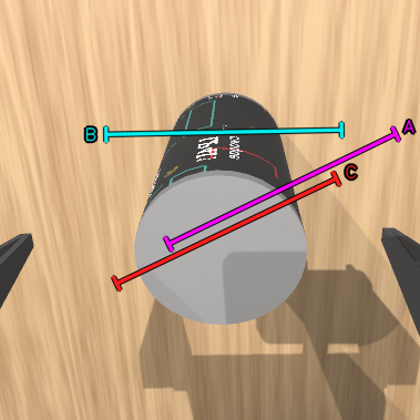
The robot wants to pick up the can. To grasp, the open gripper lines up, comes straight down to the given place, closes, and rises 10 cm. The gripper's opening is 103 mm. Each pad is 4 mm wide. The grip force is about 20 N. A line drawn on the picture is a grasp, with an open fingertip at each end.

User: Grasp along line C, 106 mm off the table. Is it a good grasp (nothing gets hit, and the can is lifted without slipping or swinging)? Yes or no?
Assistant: Yes
